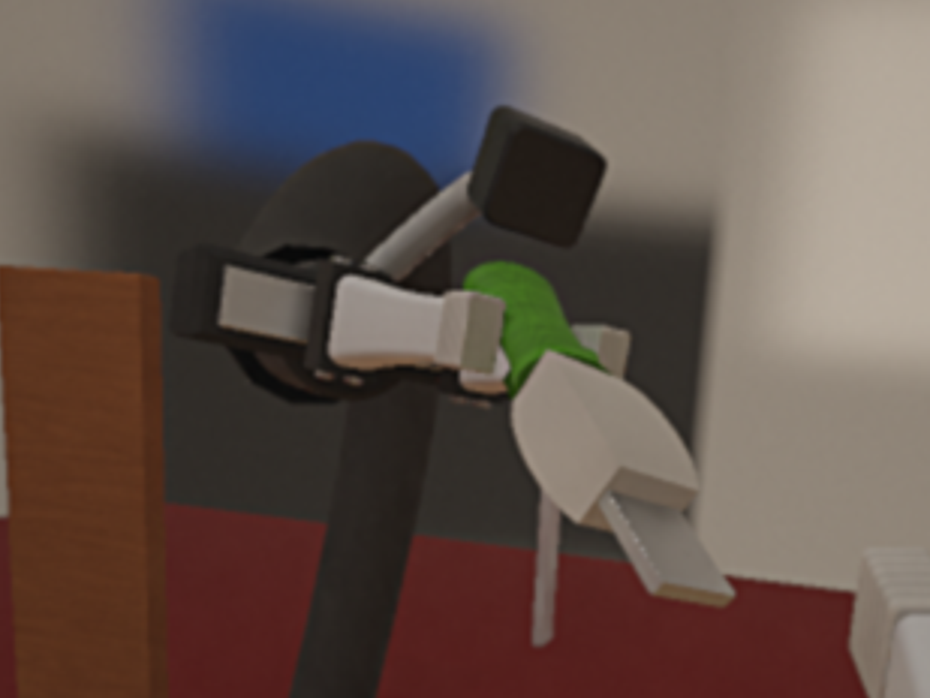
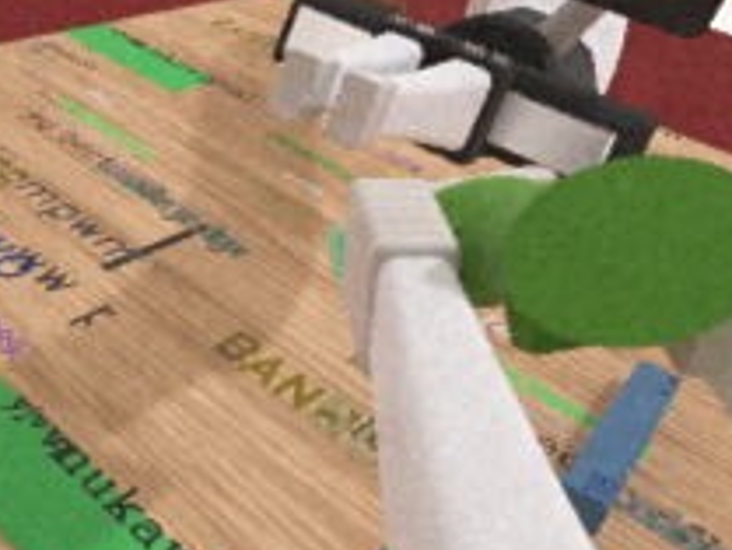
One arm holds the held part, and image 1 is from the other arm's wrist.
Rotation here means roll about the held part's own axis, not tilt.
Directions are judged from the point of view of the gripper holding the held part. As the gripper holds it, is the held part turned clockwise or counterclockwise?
counterclockwise
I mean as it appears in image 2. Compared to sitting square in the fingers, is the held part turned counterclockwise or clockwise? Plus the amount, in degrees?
counterclockwise, 9.3°
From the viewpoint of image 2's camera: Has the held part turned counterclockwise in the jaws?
yes
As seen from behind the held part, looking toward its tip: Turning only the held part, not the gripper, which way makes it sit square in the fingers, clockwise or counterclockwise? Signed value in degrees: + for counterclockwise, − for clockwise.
-9.3
